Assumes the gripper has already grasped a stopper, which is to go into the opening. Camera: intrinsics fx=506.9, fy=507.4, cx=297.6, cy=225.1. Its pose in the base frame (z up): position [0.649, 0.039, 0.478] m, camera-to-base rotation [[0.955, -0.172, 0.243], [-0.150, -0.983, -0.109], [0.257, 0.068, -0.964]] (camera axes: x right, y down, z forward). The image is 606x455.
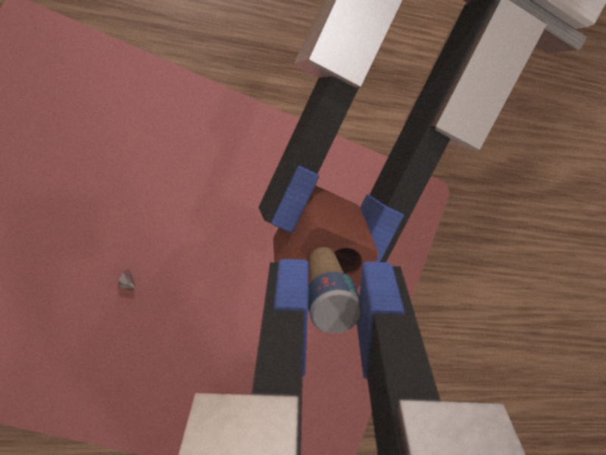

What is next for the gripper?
Shift the stopper 7.6 mm right and 4.4 mm away from the camera. Then guide it straight in.

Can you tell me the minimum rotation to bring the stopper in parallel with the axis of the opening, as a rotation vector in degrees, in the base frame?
[0, -1, 0]

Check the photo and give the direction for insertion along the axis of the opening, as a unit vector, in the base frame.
[0.23, 0.37, -0.90]

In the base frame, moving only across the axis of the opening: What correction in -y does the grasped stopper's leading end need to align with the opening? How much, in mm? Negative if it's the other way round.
3.3

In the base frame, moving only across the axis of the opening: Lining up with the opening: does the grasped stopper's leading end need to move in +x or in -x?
+x
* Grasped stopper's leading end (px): (322, 258)
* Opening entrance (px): (344, 262)
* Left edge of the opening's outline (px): (328, 266)
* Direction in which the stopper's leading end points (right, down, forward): [-0.09, -0.46, 0.88]
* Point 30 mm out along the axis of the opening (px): (359, 312)
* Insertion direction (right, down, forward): [-0.07, -0.46, 0.88]
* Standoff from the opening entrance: 0.2 mm
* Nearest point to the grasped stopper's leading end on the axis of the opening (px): (344, 263)
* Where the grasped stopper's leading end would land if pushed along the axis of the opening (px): (322, 257)
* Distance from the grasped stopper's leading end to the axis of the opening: 8.8 mm
